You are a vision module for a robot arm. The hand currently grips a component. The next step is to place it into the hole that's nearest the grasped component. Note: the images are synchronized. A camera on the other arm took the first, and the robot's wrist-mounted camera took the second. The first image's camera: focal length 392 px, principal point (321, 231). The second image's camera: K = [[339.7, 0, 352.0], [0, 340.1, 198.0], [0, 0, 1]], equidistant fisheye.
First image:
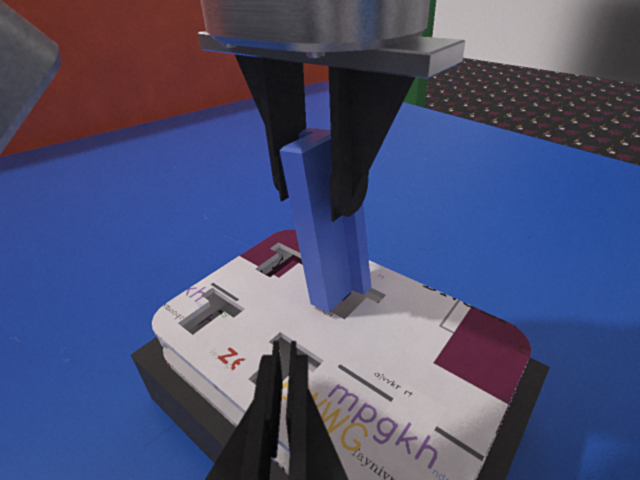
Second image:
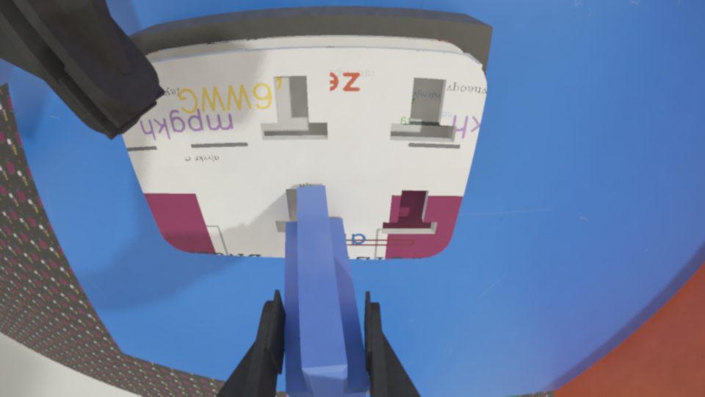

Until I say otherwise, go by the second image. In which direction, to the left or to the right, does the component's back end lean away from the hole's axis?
right
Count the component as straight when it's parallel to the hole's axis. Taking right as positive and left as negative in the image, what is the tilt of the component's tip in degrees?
-7.2°
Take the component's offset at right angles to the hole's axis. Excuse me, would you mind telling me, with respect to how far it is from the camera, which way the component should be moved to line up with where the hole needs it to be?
Farther from the camera
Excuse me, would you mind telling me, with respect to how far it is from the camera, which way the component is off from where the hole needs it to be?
Too near the camera
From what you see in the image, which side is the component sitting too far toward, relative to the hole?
The right
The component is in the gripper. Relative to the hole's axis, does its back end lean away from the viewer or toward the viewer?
toward
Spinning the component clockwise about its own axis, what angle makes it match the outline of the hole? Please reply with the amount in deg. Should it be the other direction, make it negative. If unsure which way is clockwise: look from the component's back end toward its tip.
0.3
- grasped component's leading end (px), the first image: (336, 295)
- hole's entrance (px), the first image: (350, 298)
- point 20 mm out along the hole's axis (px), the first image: (350, 264)
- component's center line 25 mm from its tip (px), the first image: (328, 249)
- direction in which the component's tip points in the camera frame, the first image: [0.14, 0.86, 0.49]
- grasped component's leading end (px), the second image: (313, 208)
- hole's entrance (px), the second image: (301, 212)
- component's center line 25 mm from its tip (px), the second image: (316, 254)
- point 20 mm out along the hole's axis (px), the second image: (295, 247)
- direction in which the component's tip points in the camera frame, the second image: [-0.13, -0.61, 0.78]
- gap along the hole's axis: 1.9 mm
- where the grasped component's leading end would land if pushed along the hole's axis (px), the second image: (313, 205)
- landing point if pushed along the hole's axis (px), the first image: (336, 298)
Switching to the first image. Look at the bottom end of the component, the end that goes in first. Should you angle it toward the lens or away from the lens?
away
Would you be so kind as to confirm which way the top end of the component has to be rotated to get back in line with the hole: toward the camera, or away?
Toward
